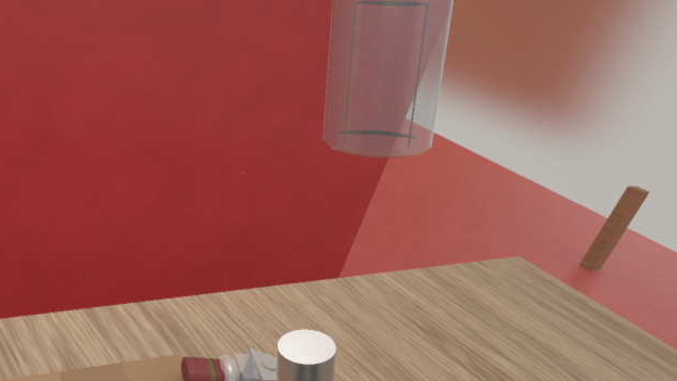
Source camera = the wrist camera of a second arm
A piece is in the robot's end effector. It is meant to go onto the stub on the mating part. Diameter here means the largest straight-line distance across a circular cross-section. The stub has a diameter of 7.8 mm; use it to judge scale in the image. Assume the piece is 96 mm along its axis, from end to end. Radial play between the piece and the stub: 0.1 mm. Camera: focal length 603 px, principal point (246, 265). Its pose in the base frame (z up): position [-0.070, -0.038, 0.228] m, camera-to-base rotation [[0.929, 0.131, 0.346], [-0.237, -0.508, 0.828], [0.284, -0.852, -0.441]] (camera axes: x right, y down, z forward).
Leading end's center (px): (376, 143)
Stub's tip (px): (306, 346)
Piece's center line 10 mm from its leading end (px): (385, 59)
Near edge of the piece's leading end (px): (377, 158)
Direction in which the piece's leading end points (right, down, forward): [-0.01, 0.89, 0.46]
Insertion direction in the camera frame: [0.01, 0.88, 0.48]
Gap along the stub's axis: 25.5 mm
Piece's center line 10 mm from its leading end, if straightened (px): (384, 59)
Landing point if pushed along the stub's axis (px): (359, 314)
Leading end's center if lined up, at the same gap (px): (315, 163)
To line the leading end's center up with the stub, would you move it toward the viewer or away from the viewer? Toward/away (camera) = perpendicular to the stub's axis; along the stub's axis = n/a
Toward
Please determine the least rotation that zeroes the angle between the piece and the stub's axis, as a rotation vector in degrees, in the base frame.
[1, -1, 0]
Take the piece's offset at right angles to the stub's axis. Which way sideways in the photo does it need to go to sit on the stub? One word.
left
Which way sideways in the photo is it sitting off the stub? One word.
right
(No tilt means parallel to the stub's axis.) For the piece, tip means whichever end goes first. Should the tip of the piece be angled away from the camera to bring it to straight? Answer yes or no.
yes
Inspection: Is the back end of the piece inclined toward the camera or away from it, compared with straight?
The back end is inclined 2° away from the camera.
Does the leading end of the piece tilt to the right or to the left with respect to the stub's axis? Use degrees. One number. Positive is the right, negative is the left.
-1
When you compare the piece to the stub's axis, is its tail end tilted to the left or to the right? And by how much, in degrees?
1° right
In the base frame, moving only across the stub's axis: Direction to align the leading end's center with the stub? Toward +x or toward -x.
-x
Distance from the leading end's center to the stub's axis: 11.2 mm
